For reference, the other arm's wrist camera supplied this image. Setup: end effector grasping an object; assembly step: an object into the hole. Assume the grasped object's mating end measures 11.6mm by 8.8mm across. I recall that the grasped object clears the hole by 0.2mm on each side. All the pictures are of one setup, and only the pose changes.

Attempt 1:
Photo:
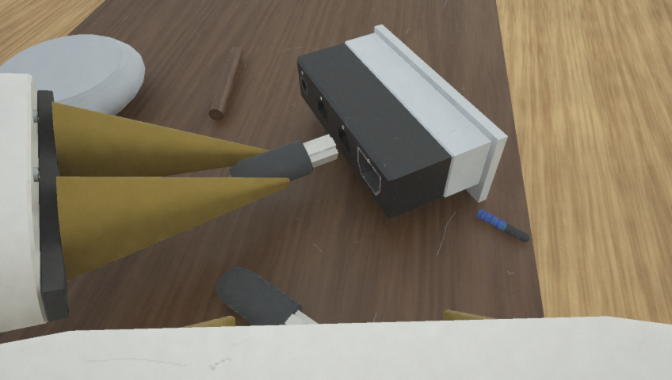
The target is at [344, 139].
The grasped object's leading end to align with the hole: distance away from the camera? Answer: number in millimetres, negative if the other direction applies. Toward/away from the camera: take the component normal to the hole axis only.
1
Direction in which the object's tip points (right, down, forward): [0.90, -0.35, 0.24]
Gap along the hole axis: 7 mm

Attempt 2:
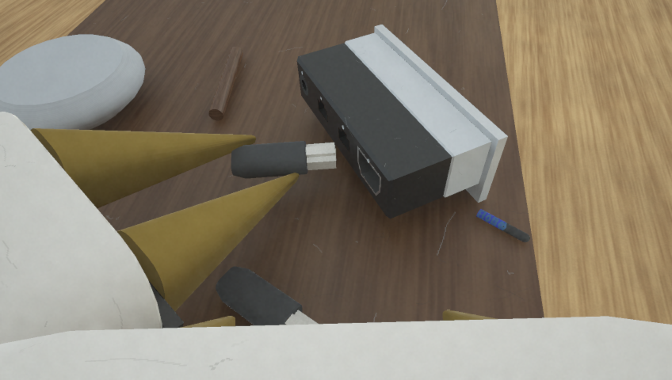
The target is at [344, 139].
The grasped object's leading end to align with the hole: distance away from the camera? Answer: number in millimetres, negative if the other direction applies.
1
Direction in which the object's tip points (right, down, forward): [1.00, -0.07, 0.01]
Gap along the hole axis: 7 mm

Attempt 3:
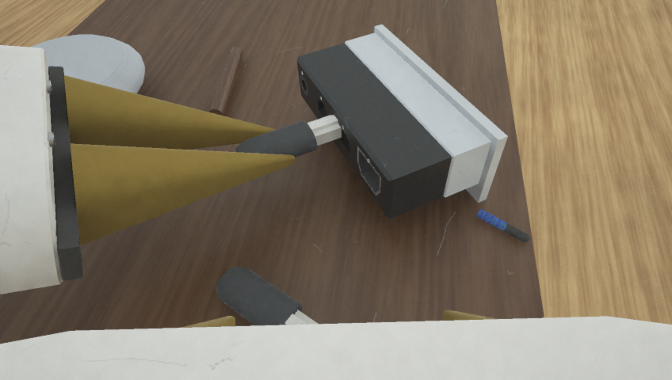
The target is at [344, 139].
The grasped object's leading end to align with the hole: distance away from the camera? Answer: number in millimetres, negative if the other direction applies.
-3
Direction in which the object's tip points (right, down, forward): [0.90, -0.35, 0.25]
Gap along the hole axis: 0 mm

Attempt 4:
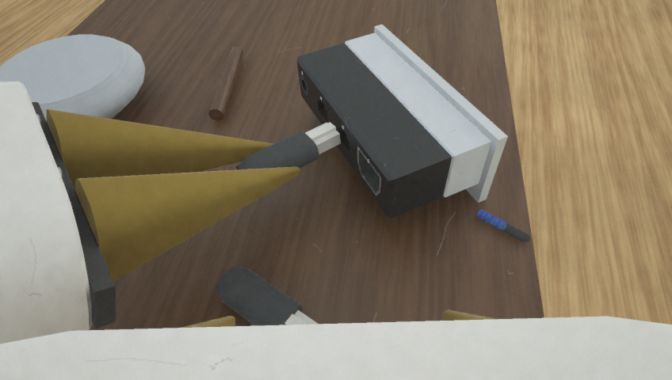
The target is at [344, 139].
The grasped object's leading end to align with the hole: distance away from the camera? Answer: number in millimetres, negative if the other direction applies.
-2
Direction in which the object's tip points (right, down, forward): [0.81, -0.45, 0.37]
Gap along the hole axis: 3 mm

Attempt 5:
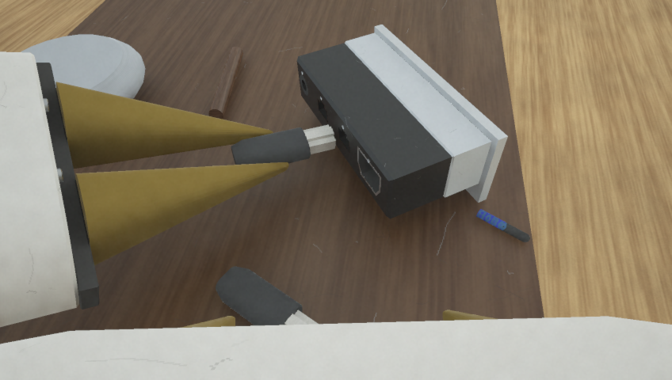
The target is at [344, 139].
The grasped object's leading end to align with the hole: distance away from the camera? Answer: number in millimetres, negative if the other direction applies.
-9
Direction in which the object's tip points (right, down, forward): [0.93, -0.25, 0.26]
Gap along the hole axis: 3 mm
